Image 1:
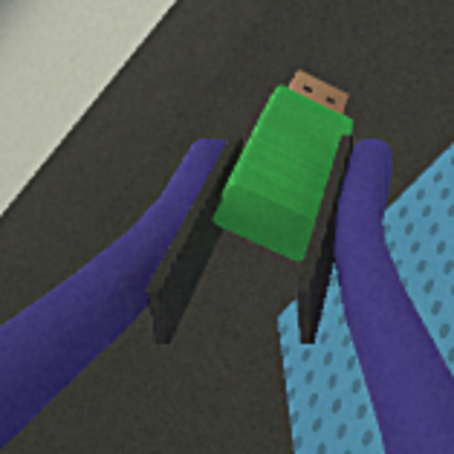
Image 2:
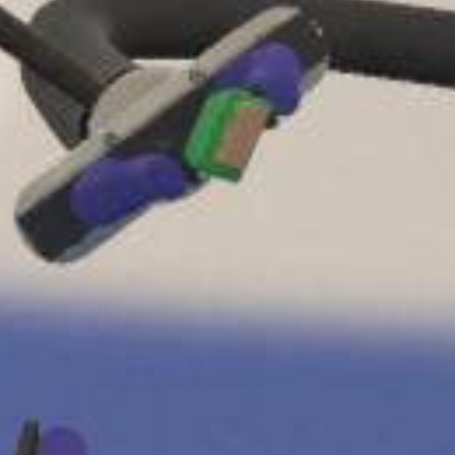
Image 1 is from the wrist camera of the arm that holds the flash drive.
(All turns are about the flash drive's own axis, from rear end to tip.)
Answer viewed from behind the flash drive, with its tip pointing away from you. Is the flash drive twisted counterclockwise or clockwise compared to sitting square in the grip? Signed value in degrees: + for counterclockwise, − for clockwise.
-30
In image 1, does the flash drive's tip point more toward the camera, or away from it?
Away
